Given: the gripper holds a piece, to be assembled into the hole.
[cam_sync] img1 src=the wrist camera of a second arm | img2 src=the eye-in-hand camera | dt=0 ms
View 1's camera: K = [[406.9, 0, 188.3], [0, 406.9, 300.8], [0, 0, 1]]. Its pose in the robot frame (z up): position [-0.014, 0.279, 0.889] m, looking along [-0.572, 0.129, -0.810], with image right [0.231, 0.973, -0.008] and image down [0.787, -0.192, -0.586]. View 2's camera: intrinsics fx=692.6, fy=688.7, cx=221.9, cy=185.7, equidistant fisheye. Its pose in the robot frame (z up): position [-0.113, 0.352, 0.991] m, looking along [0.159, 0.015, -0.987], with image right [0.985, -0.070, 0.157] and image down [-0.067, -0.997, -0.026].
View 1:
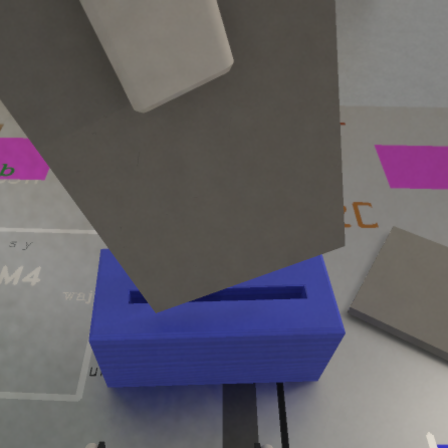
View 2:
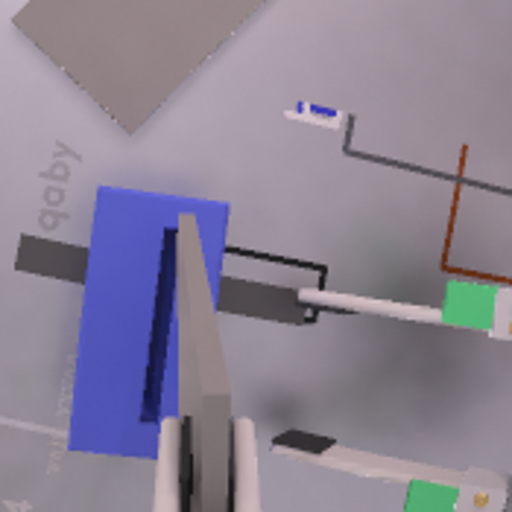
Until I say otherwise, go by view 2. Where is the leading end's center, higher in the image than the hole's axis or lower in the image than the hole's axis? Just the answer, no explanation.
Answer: Higher

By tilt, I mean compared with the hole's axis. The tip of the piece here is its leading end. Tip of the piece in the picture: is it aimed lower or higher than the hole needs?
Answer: higher

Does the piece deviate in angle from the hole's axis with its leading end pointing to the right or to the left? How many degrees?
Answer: 3° right

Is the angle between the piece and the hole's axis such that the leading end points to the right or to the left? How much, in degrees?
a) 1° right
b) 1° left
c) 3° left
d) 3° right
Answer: d

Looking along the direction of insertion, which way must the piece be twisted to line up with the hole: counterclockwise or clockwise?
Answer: clockwise
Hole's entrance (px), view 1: (217,294)
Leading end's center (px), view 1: (245,276)
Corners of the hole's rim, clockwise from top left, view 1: (129,290), (304,285), (307,297), (128,303)
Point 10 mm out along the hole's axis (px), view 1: (219,277)
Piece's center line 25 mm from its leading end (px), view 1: (226,223)
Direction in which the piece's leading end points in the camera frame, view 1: [0.32, 0.55, 0.77]
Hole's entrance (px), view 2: (160,328)
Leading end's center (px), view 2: (185,315)
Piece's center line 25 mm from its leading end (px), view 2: (190,357)
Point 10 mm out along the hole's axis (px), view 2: (163,334)
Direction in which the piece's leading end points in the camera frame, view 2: [-0.10, -0.29, 0.95]
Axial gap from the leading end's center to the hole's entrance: 1.7 cm
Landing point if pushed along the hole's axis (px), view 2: (180,306)
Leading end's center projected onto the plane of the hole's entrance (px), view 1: (240,305)

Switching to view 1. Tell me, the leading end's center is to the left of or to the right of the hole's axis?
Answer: Right

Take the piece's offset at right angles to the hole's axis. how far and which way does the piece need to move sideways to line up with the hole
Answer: 9 mm left
